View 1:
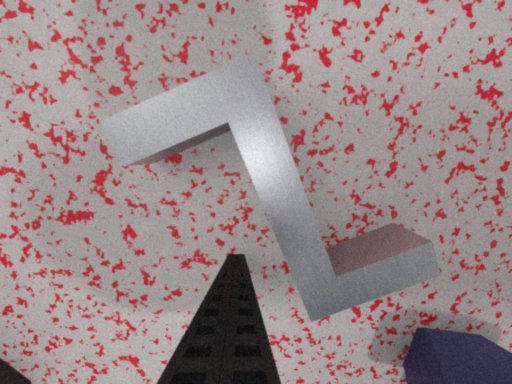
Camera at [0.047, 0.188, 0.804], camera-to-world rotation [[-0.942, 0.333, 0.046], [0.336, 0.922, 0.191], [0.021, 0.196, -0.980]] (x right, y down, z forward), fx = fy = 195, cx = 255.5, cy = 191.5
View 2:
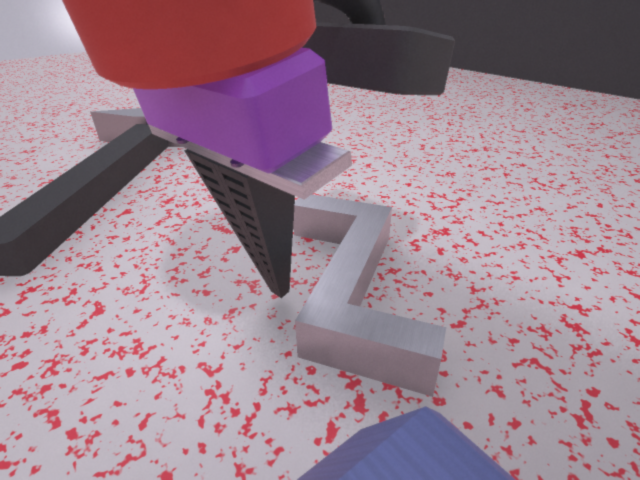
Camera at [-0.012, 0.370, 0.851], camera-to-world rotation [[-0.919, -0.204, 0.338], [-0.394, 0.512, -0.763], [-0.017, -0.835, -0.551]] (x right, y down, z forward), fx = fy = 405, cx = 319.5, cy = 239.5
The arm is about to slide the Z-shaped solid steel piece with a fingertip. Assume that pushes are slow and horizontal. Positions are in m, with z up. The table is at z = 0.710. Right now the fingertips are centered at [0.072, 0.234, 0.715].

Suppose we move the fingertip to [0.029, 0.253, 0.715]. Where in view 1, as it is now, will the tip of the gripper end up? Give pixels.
[327, 265]

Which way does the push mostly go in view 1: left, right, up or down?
right

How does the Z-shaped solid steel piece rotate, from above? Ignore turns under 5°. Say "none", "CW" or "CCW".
CCW
